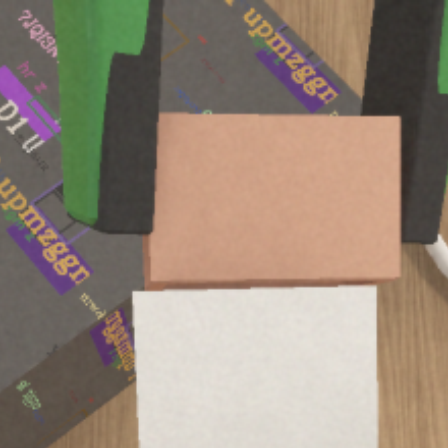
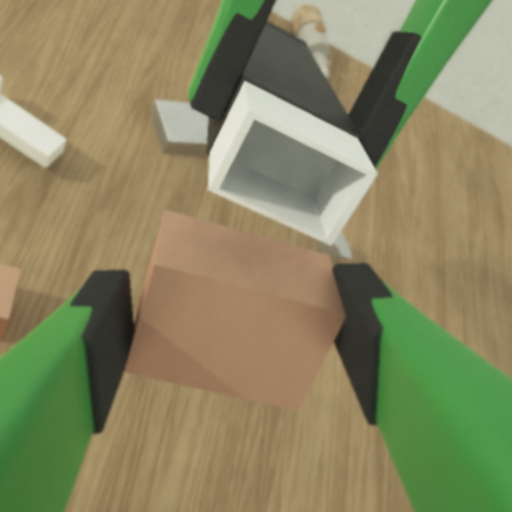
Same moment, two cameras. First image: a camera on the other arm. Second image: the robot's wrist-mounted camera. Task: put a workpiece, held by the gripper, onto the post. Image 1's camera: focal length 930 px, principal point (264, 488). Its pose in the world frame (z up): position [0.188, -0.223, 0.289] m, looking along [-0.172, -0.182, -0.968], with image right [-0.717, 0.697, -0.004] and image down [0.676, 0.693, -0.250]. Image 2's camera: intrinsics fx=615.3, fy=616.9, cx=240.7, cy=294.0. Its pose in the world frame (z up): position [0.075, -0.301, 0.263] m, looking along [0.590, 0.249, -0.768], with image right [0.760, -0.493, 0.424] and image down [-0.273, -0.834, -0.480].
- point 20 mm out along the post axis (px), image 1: (250, 113)
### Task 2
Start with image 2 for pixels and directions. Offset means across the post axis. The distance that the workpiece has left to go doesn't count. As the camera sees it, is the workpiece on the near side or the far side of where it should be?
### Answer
the far side
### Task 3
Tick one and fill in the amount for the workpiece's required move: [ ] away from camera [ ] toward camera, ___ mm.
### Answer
Toward camera, 18 mm
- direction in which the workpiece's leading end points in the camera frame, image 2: [-0.03, -0.54, 0.84]
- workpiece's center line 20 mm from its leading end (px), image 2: (232, 342)
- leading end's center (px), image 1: (264, 286)
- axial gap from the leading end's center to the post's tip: 2 mm
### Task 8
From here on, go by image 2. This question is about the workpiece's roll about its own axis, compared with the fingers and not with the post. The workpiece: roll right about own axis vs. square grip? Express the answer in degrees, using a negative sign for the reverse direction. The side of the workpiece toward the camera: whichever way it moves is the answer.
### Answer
+19
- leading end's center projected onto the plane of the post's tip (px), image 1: (264, 300)
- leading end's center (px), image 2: (231, 281)
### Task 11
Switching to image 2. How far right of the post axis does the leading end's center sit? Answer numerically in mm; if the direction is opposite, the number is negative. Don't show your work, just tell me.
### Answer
-14
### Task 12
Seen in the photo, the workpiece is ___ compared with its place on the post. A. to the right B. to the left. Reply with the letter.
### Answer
B
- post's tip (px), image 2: (292, 182)
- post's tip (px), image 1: (254, 292)
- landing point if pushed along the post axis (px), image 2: (231, 276)
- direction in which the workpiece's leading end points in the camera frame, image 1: [0.02, 0.99, 0.16]
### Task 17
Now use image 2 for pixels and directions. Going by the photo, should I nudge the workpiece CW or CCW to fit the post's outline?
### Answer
Nudge it 9° CW.
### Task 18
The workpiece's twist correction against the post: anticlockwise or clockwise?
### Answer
The twist correction is clockwise.
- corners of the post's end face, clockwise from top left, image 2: (248, 109), (377, 173), (331, 245), (208, 190)
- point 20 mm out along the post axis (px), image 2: (305, 231)
